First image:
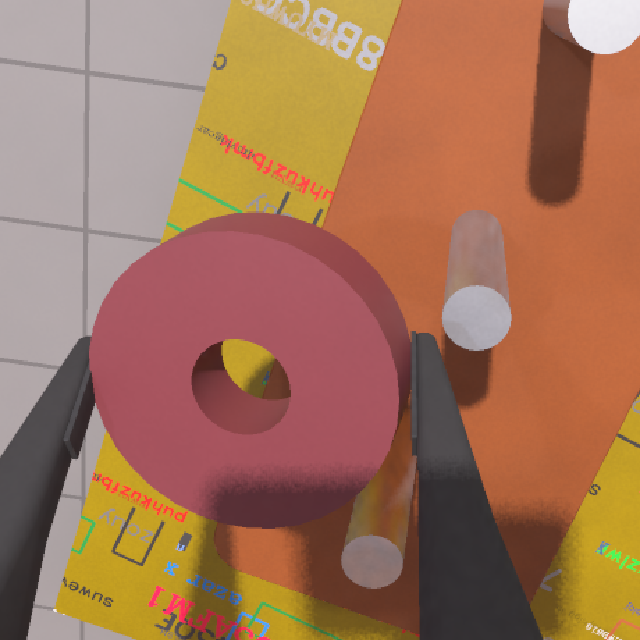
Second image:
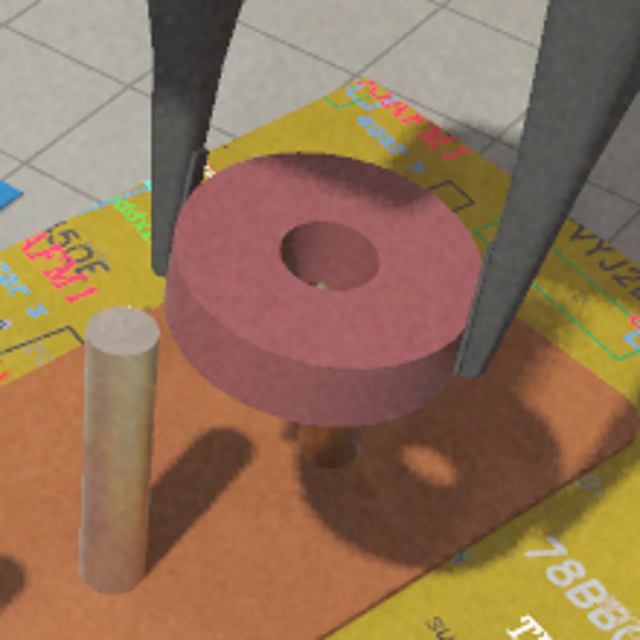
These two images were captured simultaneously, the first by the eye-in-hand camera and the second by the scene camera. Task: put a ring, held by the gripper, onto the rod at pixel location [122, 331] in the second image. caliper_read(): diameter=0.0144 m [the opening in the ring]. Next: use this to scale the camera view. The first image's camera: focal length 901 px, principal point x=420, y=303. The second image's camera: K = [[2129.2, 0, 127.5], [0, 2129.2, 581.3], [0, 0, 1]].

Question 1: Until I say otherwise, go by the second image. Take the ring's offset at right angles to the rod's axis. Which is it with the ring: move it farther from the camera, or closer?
Move it farther from the camera, 13.0 mm.
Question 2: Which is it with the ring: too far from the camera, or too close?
Too close to the camera, 13.0 mm.
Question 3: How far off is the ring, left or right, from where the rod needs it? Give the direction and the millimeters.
28.9 mm right
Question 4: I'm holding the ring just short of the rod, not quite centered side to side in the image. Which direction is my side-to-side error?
Rightward.
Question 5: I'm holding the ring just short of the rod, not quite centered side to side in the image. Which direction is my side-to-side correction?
Leftward.
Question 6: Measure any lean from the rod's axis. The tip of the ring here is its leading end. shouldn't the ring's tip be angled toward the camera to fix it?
yes
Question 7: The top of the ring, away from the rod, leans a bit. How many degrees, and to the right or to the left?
5° to the right
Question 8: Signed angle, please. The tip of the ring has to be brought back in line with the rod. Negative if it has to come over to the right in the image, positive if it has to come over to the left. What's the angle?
-5°
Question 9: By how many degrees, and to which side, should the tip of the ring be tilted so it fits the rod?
5° to the right
